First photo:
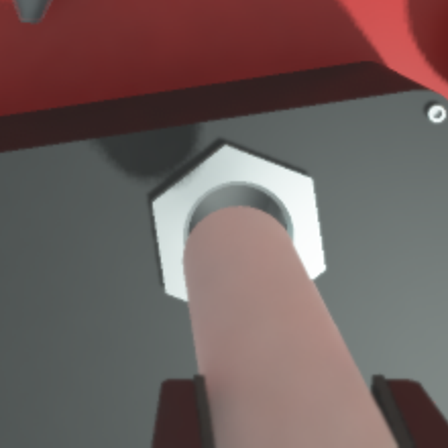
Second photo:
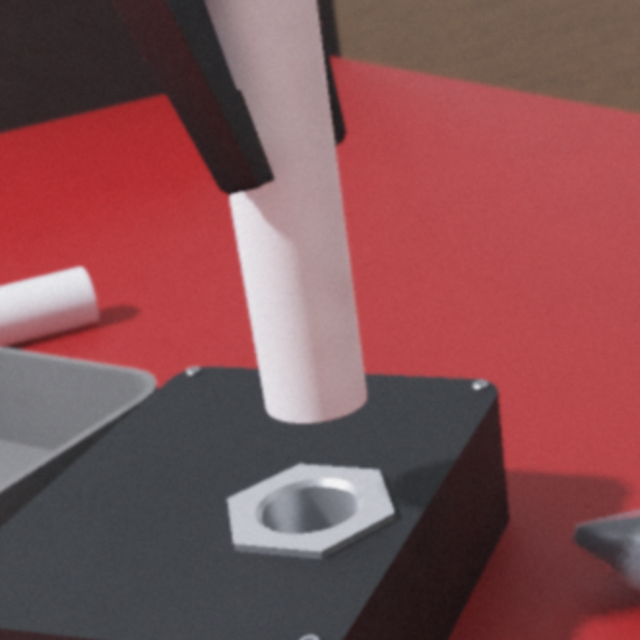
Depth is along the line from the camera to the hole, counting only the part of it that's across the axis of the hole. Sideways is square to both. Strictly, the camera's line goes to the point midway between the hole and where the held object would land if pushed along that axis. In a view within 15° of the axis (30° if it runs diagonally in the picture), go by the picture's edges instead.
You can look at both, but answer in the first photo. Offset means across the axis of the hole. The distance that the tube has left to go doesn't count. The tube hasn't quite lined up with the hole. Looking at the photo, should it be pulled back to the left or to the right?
It should be pulled back to the right.

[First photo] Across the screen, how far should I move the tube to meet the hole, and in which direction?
2 mm to the right

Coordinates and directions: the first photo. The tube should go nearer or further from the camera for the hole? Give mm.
Further, 5 mm.

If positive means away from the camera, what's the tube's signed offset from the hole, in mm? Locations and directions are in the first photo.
-5 mm

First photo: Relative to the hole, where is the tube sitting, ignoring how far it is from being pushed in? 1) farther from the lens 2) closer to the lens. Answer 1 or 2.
2

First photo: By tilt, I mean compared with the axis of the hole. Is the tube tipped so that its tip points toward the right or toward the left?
Its tip points toward the right.
